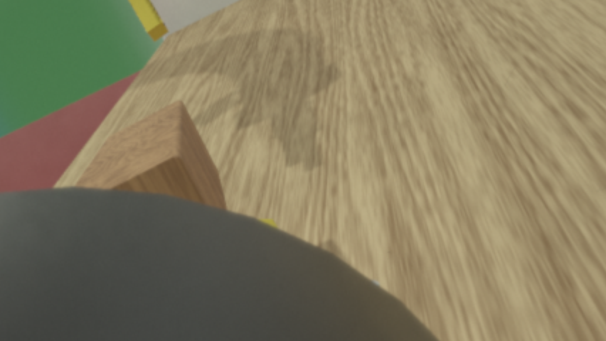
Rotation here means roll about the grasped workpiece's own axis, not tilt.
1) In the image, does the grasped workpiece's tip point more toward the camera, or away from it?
Away

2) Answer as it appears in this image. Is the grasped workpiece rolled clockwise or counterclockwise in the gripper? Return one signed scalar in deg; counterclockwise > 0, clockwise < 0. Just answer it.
27

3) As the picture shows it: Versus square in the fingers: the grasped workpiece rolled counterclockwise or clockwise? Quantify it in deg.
Counterclockwise, 27°
